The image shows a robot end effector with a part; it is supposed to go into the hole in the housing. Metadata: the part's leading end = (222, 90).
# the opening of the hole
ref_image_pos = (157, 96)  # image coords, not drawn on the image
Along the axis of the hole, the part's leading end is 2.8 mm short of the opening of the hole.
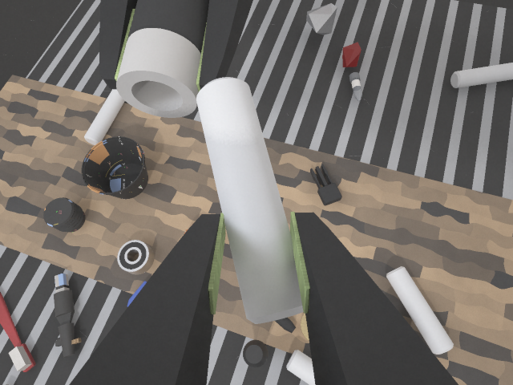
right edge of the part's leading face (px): (242, 90)
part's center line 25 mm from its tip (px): (238, 153)
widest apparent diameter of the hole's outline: 53 px
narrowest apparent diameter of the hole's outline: 27 px
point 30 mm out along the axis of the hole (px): (142, 166)
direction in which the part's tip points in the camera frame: [-0.24, -0.93, 0.27]
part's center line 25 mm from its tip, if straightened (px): (213, 153)
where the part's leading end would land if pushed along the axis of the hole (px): (223, 84)
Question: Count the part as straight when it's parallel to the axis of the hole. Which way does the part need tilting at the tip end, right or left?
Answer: Right
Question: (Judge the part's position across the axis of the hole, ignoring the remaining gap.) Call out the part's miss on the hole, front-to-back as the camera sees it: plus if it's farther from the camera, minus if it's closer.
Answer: -18 mm
